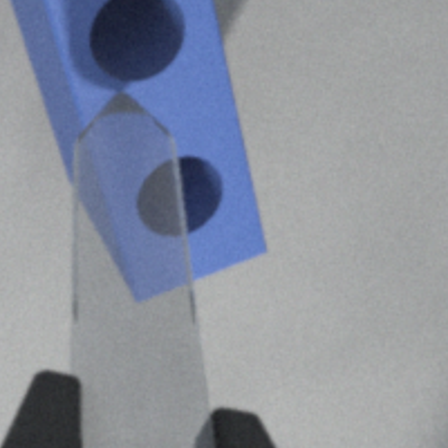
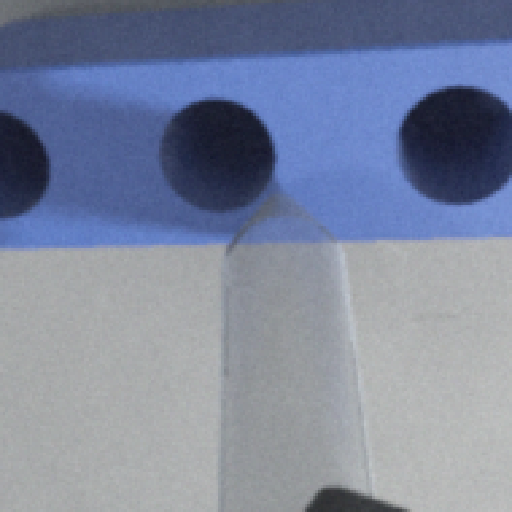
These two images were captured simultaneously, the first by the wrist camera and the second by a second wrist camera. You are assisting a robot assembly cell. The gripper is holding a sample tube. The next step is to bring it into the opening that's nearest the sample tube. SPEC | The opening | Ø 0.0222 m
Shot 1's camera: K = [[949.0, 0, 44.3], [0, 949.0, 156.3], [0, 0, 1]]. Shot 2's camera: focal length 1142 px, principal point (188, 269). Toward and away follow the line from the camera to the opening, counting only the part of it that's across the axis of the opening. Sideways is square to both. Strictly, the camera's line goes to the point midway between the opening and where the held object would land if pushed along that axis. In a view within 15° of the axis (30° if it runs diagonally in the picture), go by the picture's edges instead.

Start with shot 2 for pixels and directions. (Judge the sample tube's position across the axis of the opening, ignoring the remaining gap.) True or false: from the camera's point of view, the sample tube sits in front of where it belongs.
False
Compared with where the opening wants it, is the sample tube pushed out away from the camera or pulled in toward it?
Pushed out
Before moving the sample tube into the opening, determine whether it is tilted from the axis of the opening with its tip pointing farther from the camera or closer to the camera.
Closer
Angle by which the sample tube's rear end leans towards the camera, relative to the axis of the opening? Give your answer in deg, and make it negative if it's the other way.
-12
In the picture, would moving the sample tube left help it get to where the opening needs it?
Yes
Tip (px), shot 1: (121, 102)
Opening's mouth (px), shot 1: (137, 34)
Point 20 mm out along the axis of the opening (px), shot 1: (168, 65)
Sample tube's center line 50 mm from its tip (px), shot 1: (130, 259)
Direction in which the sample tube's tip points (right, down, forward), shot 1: [0.03, -0.61, 0.79]
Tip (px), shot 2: (280, 204)
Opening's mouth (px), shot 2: (217, 156)
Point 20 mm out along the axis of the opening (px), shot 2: (197, 186)
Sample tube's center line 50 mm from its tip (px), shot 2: (290, 393)
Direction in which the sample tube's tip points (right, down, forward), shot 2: [0.03, -0.61, 0.79]
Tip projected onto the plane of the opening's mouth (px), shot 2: (282, 197)
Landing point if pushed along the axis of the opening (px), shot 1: (115, 94)
